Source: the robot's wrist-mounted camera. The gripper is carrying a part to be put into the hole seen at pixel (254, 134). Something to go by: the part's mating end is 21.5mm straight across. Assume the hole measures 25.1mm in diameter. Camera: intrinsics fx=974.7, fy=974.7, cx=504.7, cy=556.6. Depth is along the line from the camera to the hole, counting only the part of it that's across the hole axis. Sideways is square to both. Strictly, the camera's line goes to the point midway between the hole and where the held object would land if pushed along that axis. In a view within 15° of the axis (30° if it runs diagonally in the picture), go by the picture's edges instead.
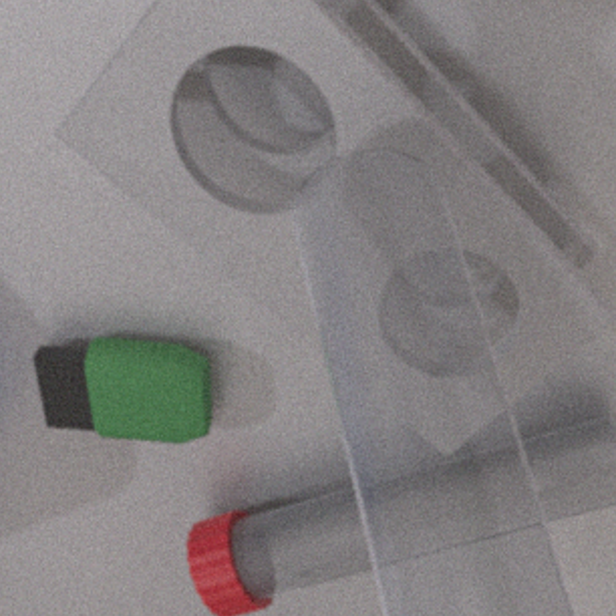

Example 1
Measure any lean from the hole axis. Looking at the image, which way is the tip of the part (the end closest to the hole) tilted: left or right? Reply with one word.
left
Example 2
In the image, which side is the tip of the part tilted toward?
Left
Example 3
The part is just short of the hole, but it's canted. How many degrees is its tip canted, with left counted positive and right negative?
+21.5°
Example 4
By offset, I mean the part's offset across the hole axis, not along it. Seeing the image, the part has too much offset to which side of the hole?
The right
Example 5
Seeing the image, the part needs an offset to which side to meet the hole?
The left
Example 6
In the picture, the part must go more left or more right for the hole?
More left
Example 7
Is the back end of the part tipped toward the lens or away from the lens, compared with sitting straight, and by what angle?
Away from the lens, 19.7°
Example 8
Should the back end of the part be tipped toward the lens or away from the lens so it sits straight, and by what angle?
Toward the lens, 19.7°
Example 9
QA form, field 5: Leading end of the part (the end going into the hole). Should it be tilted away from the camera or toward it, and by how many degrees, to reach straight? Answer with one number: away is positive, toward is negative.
19.7°
